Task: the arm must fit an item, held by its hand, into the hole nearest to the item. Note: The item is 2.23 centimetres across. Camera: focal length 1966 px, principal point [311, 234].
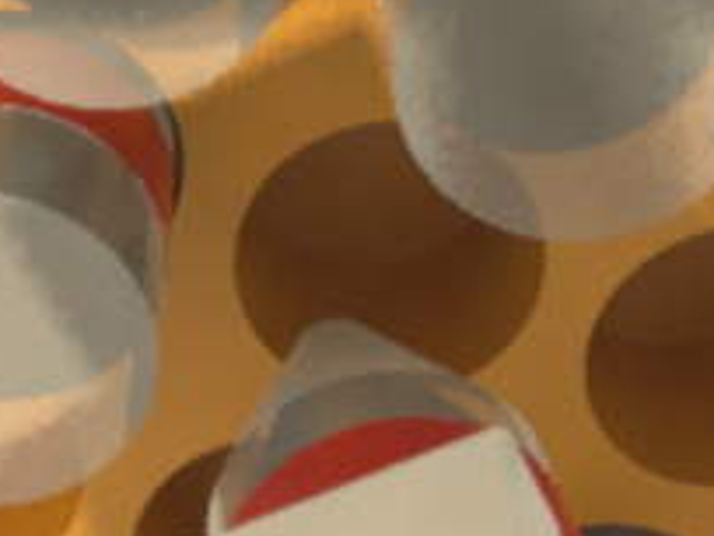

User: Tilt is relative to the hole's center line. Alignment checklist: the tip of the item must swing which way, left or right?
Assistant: right
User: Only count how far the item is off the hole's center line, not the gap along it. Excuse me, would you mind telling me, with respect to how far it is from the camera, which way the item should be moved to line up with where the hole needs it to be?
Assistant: Nearer the camera
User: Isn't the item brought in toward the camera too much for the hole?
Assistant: No
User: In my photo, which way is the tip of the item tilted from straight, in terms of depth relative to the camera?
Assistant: Toward the camera
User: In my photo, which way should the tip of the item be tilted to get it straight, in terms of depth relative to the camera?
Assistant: Away from the camera
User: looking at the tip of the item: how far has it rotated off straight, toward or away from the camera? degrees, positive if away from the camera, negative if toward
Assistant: -3°
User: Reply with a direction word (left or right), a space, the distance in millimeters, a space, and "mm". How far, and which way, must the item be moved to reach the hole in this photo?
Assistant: right 4.9 mm
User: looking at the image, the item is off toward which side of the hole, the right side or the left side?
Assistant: the left side
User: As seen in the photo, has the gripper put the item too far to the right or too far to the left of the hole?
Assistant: It has put it too far to the left.
